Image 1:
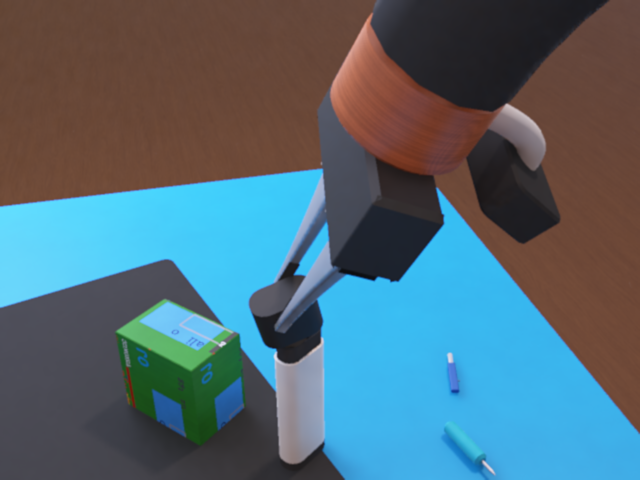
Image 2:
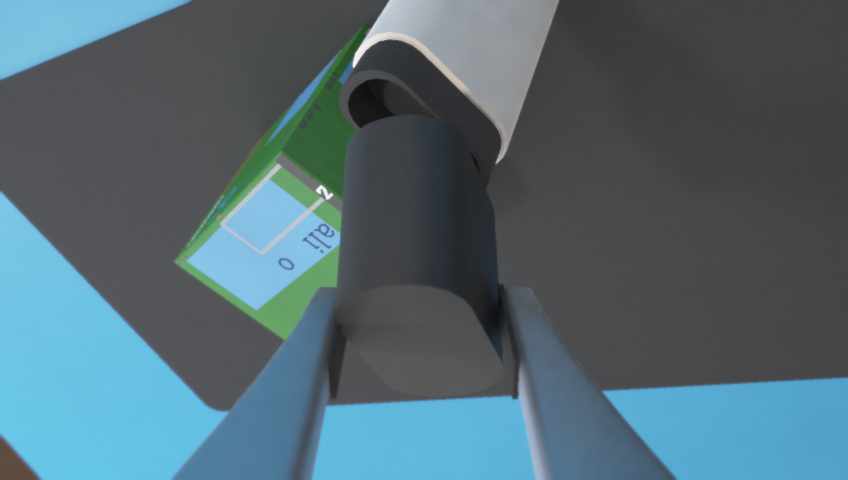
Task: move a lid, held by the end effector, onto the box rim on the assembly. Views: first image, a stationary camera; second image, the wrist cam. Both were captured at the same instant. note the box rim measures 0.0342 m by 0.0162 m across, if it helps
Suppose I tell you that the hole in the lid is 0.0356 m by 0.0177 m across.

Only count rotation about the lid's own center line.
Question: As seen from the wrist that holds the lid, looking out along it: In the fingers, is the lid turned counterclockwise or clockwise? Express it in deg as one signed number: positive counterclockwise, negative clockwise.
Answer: 18
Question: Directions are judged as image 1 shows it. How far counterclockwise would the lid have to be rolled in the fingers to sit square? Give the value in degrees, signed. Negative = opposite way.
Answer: -18
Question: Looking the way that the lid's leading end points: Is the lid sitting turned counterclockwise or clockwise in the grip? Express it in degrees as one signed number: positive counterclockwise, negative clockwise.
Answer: 18
